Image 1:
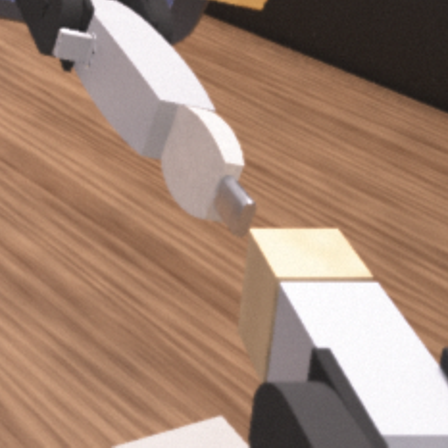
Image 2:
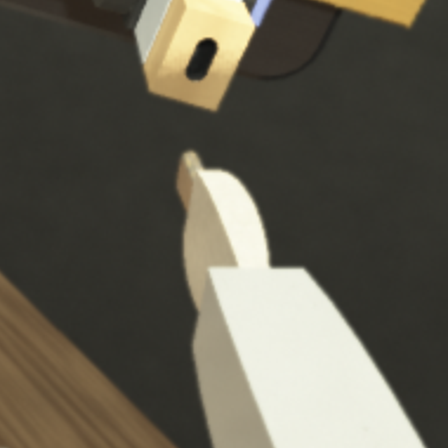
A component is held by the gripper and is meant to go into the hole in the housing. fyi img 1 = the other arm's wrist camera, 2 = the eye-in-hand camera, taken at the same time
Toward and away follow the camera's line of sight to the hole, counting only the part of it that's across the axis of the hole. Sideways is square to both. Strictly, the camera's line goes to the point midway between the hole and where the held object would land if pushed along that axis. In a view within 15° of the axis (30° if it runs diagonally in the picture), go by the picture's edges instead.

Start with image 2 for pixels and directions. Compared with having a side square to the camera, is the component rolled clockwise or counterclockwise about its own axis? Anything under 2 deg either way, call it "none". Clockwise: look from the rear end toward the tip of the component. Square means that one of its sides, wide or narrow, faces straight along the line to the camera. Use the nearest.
clockwise
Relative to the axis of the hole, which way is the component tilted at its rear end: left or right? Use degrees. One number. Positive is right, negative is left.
4
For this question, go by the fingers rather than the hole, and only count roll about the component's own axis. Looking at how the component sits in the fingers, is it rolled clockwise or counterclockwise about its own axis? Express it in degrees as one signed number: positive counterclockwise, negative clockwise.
0
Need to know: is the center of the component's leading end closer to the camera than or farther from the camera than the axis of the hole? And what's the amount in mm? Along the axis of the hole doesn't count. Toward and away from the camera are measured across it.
farther, 2.4 mm
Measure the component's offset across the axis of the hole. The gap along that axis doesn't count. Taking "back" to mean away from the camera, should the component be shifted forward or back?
forward
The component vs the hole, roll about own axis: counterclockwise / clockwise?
counterclockwise
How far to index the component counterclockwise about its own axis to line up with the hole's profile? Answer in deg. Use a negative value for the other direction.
-14
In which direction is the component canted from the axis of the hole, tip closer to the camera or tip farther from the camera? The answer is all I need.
closer
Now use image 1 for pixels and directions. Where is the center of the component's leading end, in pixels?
(245, 220)
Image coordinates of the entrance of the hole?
(286, 281)
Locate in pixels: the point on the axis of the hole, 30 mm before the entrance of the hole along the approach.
(196, 127)
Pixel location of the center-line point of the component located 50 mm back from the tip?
(113, 50)
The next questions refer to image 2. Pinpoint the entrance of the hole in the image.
(201, 59)
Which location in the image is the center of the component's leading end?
(186, 171)
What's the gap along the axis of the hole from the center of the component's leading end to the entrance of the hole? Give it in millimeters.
17.5 mm
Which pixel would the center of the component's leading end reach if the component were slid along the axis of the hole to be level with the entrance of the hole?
(164, 91)
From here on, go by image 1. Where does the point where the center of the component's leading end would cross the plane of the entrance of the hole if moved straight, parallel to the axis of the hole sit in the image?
(306, 326)
